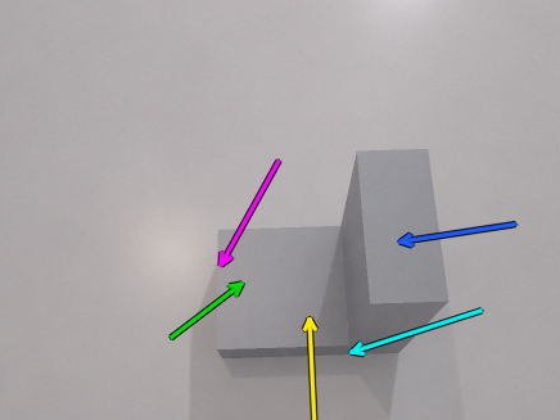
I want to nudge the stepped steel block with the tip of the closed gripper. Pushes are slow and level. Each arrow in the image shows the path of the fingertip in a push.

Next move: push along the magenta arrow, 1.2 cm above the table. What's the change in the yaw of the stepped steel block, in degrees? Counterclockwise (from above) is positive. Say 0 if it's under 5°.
31
